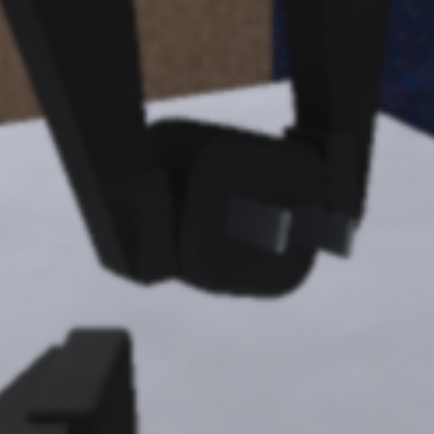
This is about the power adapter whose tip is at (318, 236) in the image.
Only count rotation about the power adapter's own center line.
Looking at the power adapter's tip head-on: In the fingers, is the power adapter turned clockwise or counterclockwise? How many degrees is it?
Clockwise, 18.1°
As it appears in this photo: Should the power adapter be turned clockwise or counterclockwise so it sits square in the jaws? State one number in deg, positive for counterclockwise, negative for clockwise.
18.1
